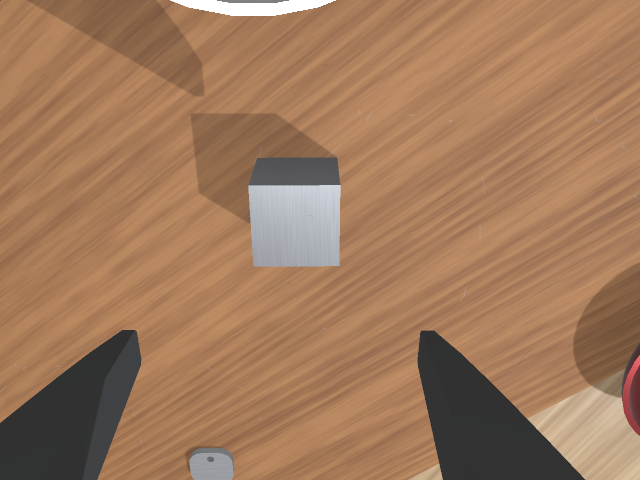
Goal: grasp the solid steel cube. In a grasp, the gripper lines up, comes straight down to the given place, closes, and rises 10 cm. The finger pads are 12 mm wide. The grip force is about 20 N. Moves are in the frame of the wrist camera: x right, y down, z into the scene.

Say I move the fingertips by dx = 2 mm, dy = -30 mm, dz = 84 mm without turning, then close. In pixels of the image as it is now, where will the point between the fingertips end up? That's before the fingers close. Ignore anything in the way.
[298, 238]

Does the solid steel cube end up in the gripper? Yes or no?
Yes
